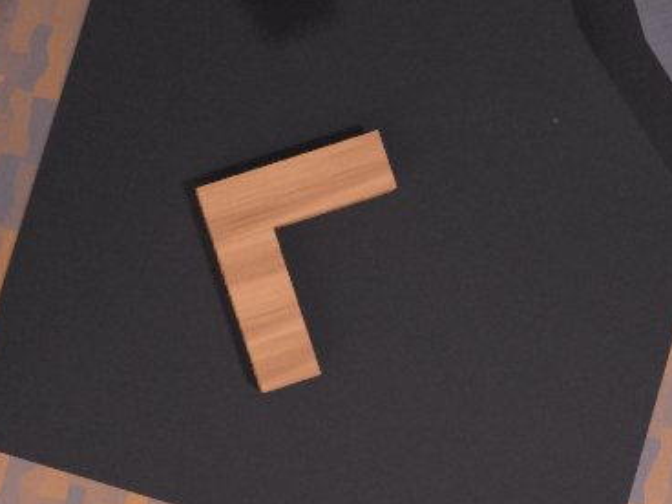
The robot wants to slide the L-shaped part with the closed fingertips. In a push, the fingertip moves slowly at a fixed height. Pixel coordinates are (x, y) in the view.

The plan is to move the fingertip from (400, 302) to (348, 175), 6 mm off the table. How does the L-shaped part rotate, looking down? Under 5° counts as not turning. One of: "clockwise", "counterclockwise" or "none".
counterclockwise
